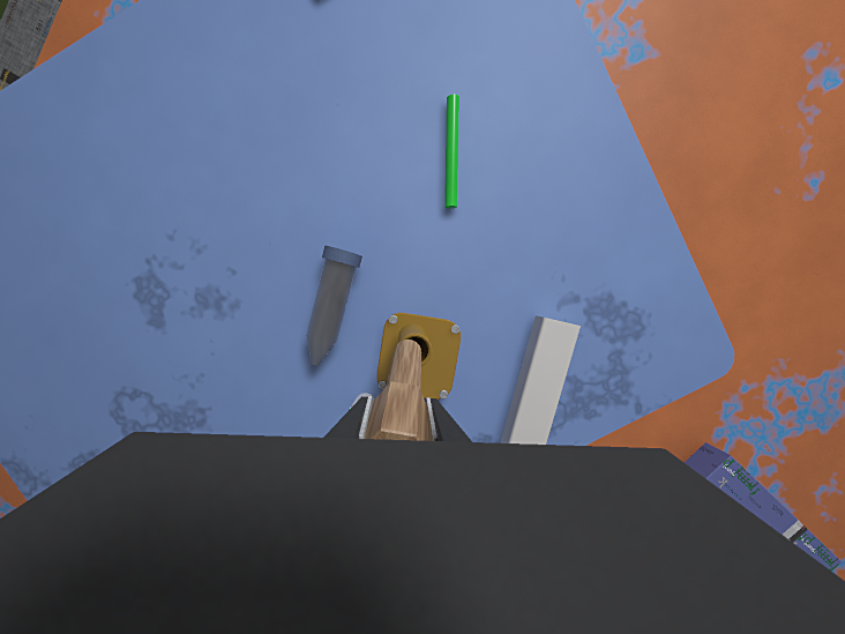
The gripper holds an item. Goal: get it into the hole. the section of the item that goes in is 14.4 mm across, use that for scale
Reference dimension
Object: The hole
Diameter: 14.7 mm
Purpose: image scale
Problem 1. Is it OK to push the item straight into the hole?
No. Tilt the item's tail end 3.7° to the right and 9.7° toward the top of the picture, pivoting on its tip. Shift the item 3.7 mm to the right. Then guide it straight in.

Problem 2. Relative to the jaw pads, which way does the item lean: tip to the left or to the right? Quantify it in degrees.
Right, 3.4°
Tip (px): (408, 352)
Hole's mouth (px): (414, 350)
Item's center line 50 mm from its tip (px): (401, 400)
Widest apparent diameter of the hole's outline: 27 px
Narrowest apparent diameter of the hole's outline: 26 px
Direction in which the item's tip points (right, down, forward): [0.07, -0.27, 0.96]

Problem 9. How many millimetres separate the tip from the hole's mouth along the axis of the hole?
Unclear from nearly end-on: probably 0 to 11 mm. A side view would settle it.
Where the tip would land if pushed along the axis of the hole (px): (407, 350)
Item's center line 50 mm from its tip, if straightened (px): (410, 379)
